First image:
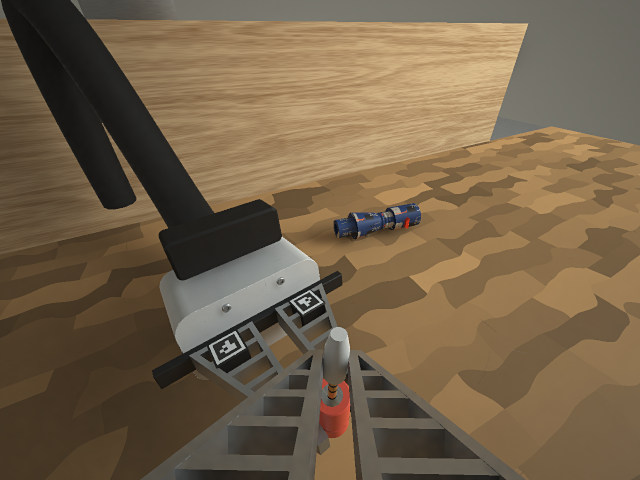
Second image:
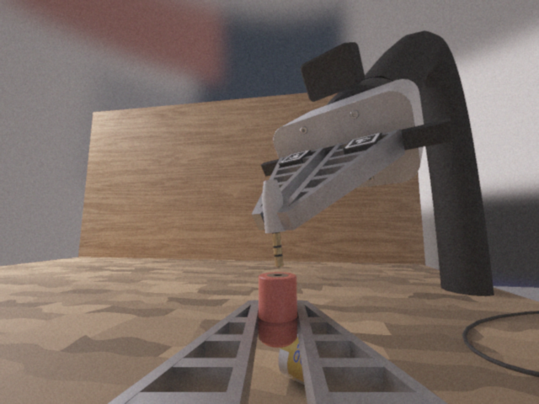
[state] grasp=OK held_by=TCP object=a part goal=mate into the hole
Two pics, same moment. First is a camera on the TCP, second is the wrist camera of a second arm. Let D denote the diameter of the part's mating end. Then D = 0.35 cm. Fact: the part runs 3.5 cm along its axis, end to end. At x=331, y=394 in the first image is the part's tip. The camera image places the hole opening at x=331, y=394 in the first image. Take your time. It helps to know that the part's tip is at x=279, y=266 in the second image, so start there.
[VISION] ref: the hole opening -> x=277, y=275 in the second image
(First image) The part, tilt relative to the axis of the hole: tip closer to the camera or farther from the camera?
closer

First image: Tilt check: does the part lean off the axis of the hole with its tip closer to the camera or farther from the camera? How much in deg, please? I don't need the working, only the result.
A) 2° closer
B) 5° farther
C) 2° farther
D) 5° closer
D

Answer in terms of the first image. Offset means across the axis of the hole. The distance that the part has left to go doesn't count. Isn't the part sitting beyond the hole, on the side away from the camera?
No

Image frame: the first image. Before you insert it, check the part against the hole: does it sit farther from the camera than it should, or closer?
Closer

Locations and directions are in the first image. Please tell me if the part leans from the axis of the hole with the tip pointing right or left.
left

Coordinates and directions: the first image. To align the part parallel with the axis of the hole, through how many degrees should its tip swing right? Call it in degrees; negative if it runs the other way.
4
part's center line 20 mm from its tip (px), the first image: x=335, y=363
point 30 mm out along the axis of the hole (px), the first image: x=331, y=353
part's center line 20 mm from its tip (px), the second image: x=274, y=217
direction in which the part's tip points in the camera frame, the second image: [0.11, 0.99, -0.10]
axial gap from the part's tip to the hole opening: 0.31 cm
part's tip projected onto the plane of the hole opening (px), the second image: x=279, y=274
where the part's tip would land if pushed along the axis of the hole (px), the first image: x=331, y=398
